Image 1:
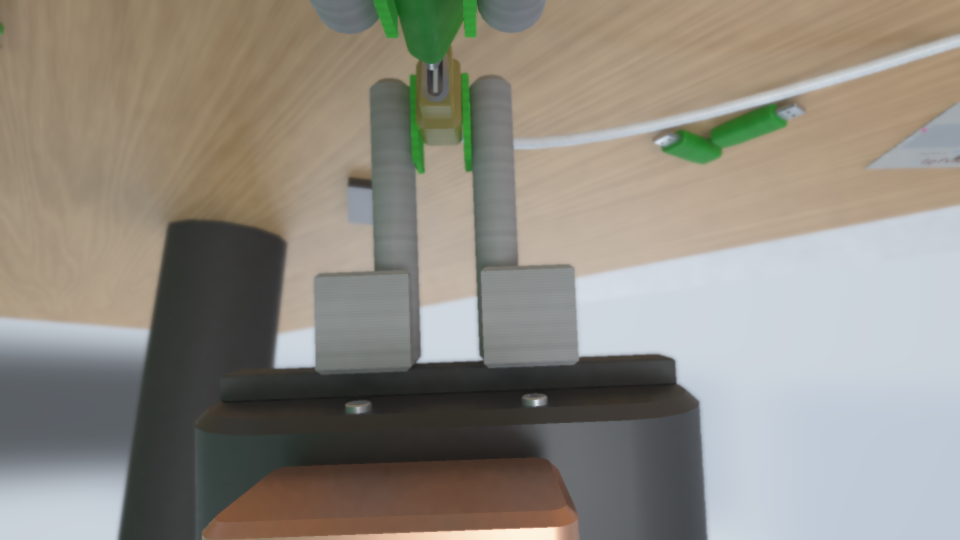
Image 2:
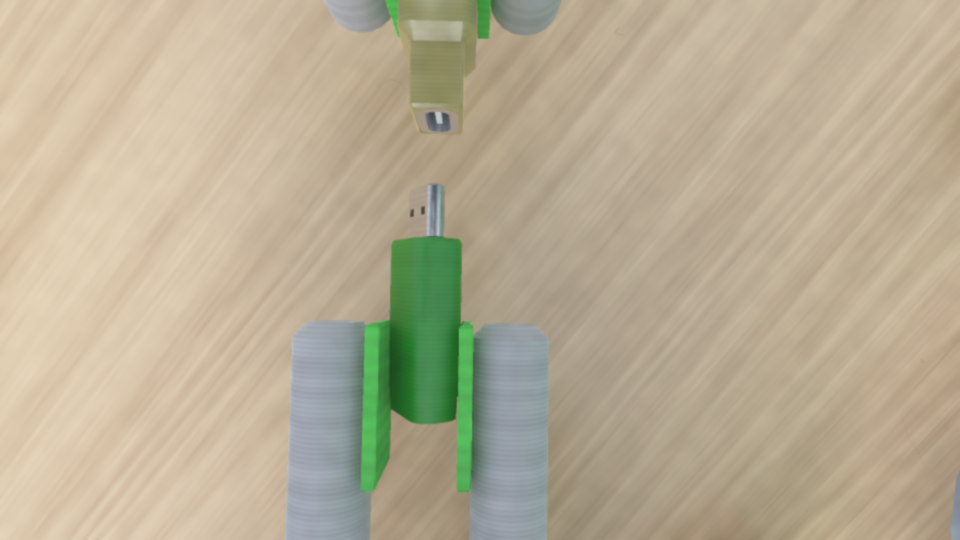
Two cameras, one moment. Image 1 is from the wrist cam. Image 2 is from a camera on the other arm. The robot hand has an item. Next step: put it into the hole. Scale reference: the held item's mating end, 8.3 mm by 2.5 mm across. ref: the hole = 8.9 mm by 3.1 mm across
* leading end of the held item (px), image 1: [439, 49]
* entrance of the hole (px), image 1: [435, 74]
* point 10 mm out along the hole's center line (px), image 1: [430, 50]
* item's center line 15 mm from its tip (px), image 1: [432, 3]
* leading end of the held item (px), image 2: [426, 187]
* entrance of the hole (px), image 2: [438, 122]
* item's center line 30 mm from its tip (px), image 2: [422, 412]
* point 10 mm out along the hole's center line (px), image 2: [437, 197]
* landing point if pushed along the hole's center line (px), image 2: [427, 123]
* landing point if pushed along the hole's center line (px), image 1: [442, 70]

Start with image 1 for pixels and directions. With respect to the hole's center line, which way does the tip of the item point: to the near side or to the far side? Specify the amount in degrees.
0°

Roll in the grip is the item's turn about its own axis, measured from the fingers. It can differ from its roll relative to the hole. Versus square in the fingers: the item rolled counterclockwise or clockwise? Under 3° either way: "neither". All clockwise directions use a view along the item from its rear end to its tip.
clockwise

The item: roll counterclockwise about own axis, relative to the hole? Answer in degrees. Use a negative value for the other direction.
-28

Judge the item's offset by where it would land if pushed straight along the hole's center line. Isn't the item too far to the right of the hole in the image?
Yes

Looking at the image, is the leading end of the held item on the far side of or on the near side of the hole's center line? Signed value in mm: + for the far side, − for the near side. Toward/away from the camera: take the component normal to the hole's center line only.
0

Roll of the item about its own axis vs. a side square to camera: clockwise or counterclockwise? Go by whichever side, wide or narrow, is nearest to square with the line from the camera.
clockwise

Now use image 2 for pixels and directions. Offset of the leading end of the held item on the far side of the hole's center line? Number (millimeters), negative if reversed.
1

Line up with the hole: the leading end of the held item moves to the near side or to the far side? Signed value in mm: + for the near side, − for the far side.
1

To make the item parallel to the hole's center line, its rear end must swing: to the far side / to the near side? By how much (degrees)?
0°
